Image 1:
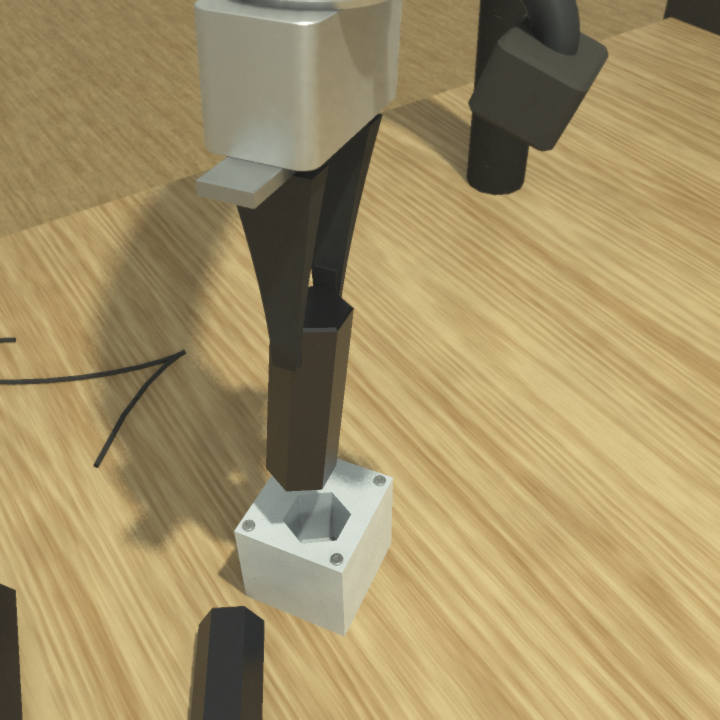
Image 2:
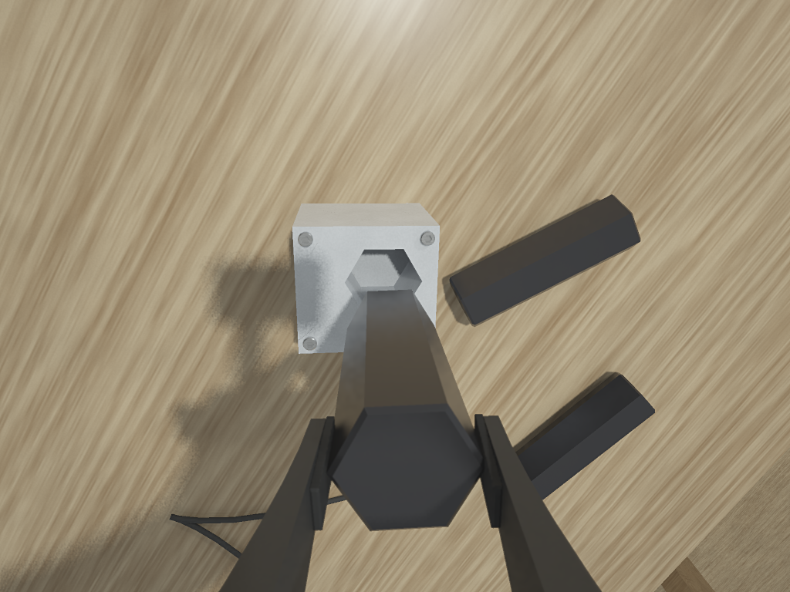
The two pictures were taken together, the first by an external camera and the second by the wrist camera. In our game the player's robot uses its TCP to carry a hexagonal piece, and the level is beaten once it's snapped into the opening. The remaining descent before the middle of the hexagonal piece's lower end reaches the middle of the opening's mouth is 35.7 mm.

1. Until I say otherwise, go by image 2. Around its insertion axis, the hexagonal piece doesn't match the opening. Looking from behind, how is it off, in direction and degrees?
Counter-clockwise by 2°

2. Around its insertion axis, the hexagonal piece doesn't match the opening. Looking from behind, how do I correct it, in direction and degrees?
Clockwise by 2°

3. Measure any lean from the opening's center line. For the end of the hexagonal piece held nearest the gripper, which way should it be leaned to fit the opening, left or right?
right

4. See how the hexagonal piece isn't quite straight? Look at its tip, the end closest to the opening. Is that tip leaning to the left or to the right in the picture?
Right

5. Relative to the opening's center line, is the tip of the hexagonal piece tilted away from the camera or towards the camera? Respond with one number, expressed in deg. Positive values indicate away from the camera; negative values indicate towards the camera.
5

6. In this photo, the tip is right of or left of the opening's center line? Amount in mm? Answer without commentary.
Left, 1.9 mm

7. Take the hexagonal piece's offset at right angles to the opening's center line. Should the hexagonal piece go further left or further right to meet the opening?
right

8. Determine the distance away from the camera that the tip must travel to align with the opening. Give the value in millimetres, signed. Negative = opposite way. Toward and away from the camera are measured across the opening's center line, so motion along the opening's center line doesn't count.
-6.7
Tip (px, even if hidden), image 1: (301, 468)
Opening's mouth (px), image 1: (317, 517)
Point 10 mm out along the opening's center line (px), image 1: (316, 505)
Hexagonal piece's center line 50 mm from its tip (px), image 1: (306, 395)
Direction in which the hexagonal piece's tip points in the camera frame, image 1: [-0.09, 0.74, 0.66]
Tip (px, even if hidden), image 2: (390, 326)
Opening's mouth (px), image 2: (383, 282)
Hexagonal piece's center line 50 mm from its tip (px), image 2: (396, 376)
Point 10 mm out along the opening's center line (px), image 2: (385, 289)
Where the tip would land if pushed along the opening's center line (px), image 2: (383, 296)
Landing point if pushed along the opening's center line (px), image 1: (305, 512)
